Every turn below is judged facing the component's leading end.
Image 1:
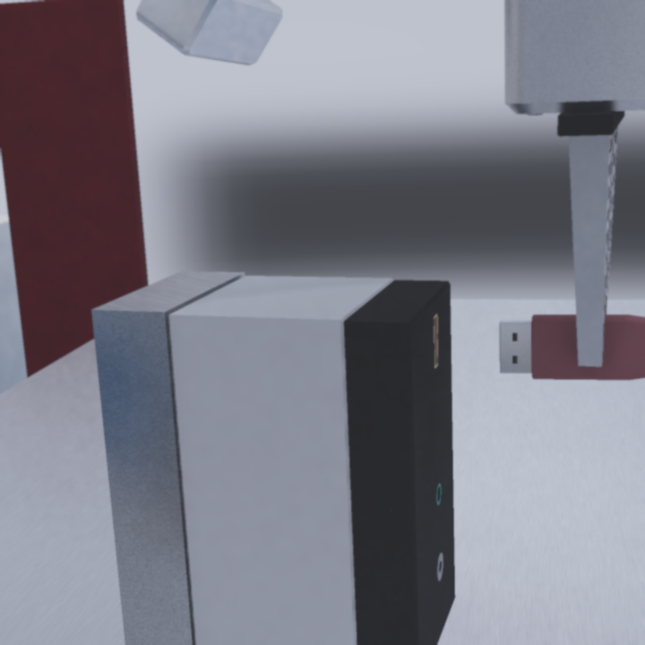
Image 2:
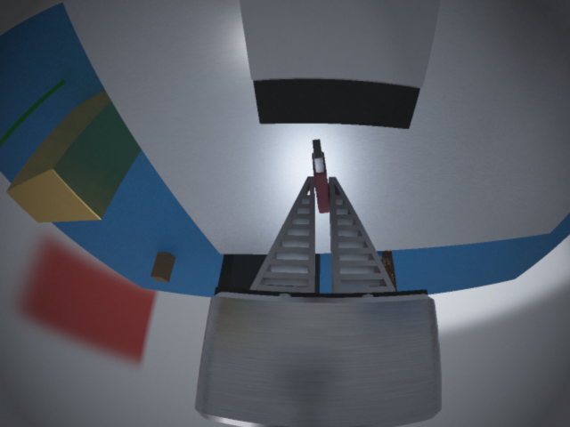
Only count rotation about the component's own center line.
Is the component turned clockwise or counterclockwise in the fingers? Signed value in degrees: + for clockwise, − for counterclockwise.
-3
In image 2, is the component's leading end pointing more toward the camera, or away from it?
toward
